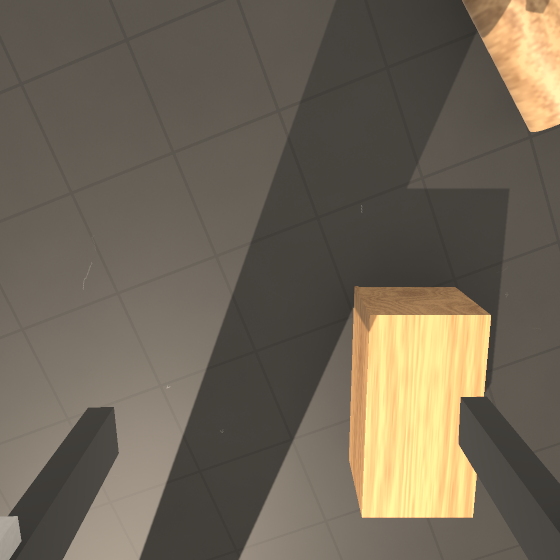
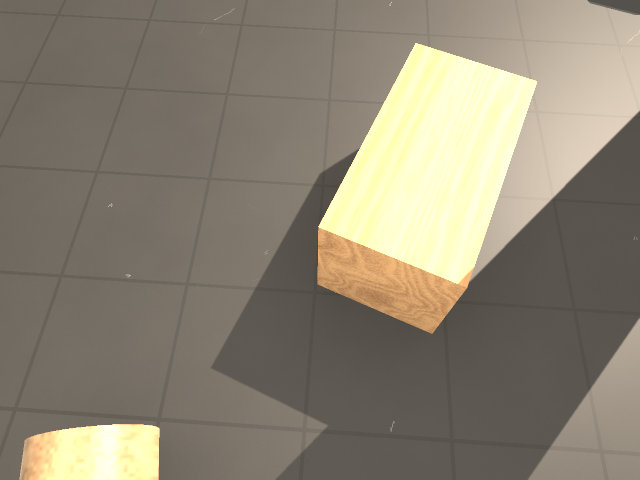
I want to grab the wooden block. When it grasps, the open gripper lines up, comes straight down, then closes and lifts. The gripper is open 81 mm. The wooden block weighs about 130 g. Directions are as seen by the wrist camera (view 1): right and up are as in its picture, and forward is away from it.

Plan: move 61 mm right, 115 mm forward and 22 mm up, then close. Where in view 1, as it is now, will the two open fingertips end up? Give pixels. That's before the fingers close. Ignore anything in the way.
[330, 309] and [514, 304]

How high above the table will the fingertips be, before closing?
28 mm

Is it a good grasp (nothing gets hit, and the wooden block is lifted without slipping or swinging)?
Yes

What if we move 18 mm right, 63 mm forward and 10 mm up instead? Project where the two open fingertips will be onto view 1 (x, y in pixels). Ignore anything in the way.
[221, 353] and [453, 346]

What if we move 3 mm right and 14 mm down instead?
[128, 486] and [470, 477]

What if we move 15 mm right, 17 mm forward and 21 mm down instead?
[192, 489] and [494, 481]

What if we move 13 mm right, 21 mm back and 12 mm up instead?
[151, 399] and [559, 388]
